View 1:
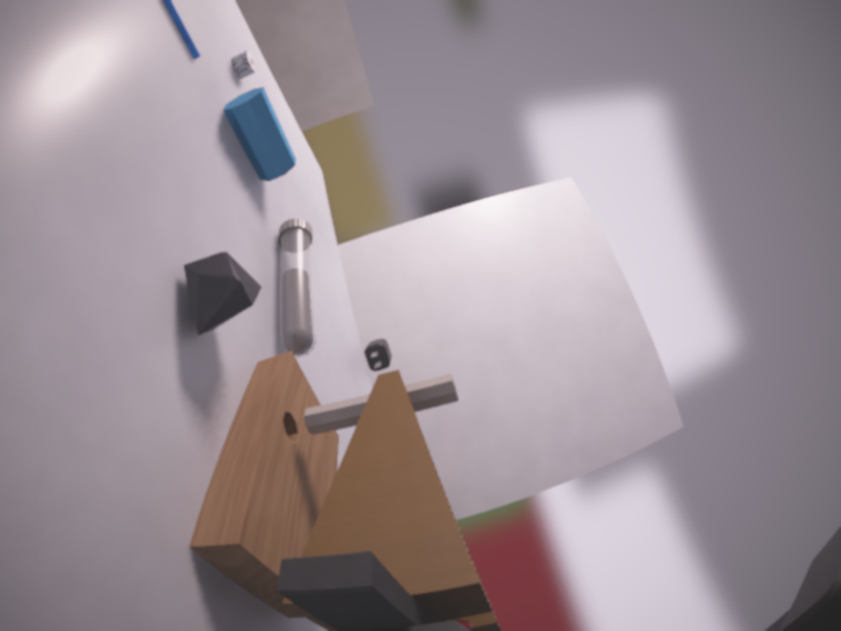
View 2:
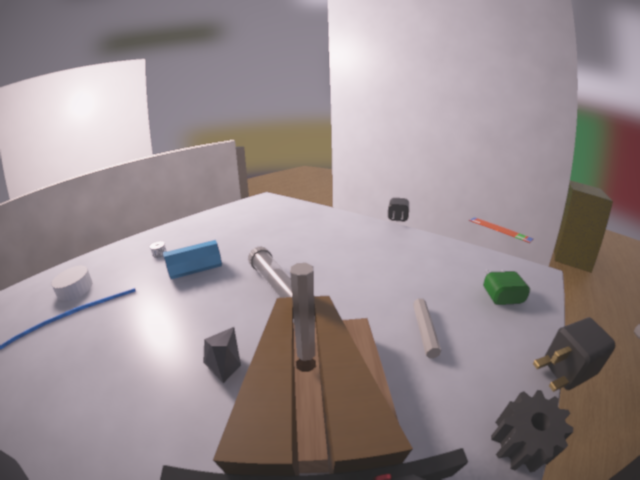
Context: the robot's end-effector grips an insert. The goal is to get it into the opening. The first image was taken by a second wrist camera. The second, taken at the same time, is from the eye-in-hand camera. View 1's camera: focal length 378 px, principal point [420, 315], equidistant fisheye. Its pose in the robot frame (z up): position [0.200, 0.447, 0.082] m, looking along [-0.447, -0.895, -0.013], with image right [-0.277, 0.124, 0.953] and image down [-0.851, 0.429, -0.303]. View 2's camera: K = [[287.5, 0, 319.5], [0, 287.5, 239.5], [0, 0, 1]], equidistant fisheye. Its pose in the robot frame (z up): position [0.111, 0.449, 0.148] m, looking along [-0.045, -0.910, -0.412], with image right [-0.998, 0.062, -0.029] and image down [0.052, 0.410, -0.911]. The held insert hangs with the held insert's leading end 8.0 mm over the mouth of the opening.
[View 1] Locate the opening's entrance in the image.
[291, 426]

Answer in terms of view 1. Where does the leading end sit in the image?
[309, 421]

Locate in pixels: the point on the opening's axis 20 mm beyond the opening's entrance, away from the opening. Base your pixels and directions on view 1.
[337, 414]

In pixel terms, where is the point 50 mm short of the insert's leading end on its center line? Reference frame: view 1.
[434, 392]

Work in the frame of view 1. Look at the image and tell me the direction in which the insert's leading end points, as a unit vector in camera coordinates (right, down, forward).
[-0.96, 0.26, 0.05]

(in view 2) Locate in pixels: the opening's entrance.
[305, 364]

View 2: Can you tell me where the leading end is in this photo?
[306, 353]

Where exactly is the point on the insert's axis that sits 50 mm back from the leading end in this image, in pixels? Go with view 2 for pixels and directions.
[302, 282]

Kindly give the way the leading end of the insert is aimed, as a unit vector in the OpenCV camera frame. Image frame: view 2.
[0.00, 0.89, 0.46]

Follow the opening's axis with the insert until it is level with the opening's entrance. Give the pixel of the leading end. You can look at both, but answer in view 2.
[306, 362]

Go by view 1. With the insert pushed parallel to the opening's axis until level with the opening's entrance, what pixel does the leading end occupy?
[292, 426]

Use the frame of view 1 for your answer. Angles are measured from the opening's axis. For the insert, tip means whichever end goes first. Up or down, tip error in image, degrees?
Up 3°

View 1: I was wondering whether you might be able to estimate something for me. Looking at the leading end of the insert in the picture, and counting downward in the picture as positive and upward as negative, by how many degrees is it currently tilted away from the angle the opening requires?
-3°

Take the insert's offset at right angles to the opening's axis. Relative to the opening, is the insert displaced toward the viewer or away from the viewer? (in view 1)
Away from the viewer

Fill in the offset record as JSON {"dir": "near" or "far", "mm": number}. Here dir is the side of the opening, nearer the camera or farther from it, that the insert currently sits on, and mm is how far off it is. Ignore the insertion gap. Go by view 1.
{"dir": "far", "mm": 1.2}

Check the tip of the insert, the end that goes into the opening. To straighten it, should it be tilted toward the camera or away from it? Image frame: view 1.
Toward the camera

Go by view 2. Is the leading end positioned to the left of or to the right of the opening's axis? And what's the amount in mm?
right, 0.7 mm

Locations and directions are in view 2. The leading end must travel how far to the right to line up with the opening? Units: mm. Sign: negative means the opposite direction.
-0.7

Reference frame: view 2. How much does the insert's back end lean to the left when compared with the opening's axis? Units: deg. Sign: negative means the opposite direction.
-1
